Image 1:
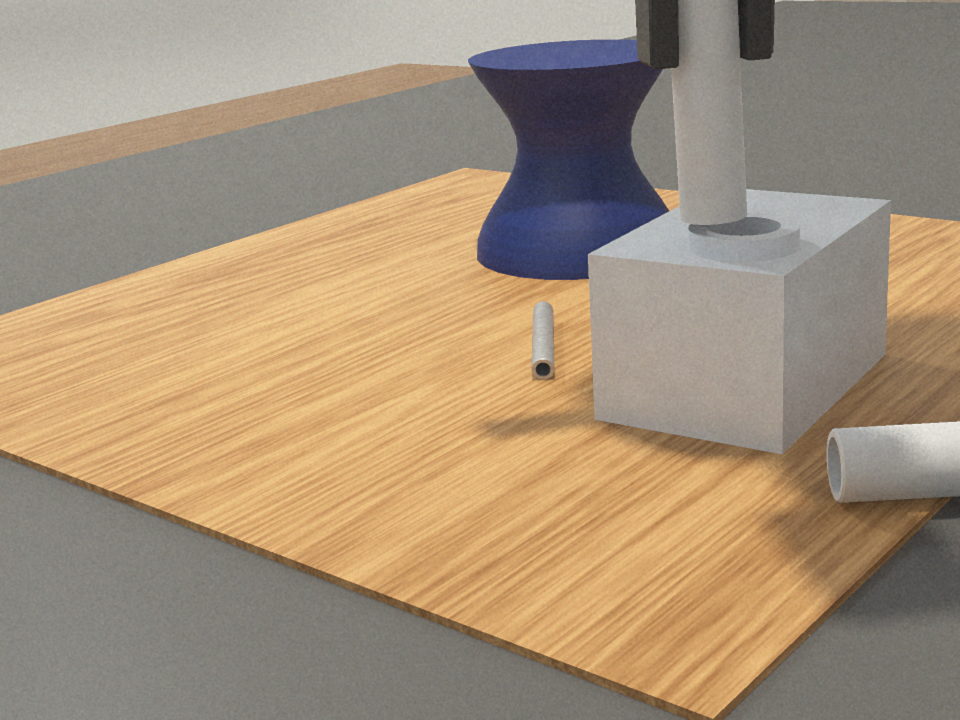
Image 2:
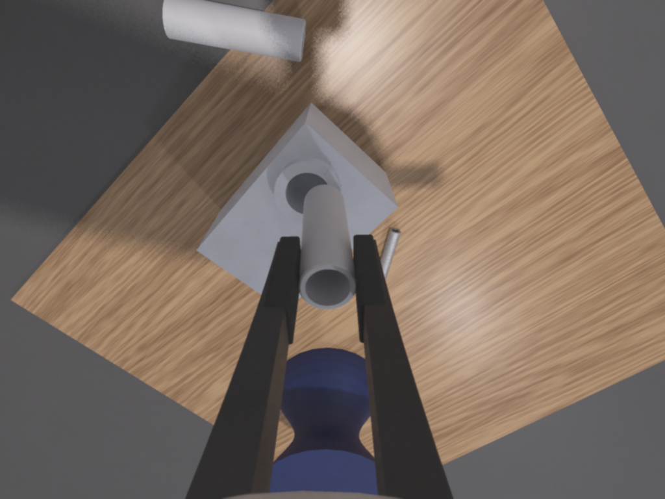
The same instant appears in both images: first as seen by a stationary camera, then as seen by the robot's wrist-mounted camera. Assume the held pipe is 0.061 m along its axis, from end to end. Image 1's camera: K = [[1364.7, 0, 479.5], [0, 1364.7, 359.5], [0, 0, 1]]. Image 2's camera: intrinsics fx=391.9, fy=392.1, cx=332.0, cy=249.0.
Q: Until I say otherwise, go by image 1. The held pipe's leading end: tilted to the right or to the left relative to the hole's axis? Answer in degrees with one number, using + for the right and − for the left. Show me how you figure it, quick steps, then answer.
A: Leading end at (713,216)
50 mm back along its center line: (703,26)
If it were straight, that would be at (712,25)
The difference has a component of 8.7 px to the left
At about 3.97 px/mm, that's 8.7 / 3.97 = 2.2 mm
Its rear end leans asin(2.2 / 50) = 3° that way, so its leading end points to the right
Answer: 3
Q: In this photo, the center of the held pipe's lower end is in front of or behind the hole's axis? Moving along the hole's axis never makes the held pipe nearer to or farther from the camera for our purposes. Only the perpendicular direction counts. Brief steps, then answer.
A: Image 1: leading end at (713,216), hole at (743,226)
Image 2: leading end at (324,203), hole at (307,194)
Let g be the gap along the axis, d the offset away from image 1's camera, and s the offset to the right in image 1
s ≈ -7.9 mm
In image 1 it looks 2.7 mm out along the axis: 0.97 g + 0.26 d = 2.7
In image 2 it looks 2.9 mm out along the axis: 0.38 g + 0.92 d - 0.14 s = 2.9
Solving: g = 2.5 mm, d = 0.9 mm
Answer: behind
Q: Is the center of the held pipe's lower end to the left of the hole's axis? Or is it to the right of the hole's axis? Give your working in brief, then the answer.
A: Leading end at (713,216), hole at (743,226)
Gap along the axis ≈ 2.6 mm
Pushed straight in, it lands at (713,225)
Its miss has a component of 29.9 px to the left
Scale that way ≈ 3.8 px/mm
Offset = 29.9 / 3.8 = 7.9 mm
Answer: left
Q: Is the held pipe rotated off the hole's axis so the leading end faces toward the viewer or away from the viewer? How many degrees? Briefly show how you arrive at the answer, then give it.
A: If it were straight, the held pipe would be seen about 76° from end-on
It's seen about 76° from end-on
Its rear end leans 76 - 76 = 0°
Answer: 0 deg
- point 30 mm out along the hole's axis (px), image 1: (743,113)
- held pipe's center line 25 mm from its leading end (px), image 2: (325,231)
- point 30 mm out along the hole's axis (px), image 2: (303,224)
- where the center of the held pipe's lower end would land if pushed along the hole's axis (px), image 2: (324,201)
